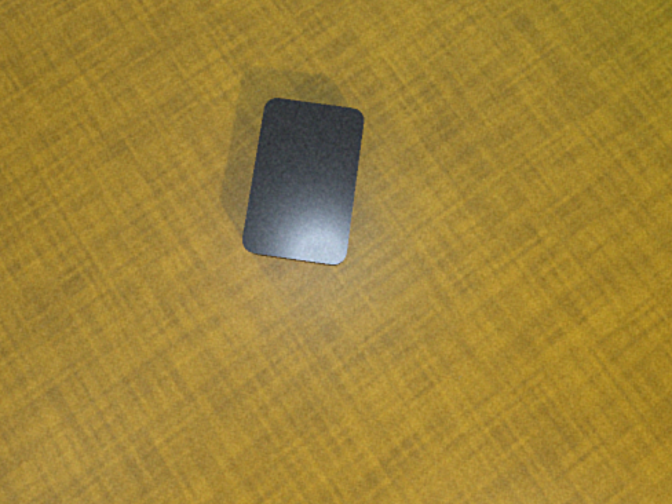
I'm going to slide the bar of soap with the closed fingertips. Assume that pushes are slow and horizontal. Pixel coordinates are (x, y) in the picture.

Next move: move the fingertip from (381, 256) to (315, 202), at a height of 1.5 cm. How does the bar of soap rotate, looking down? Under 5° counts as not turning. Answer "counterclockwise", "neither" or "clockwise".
clockwise
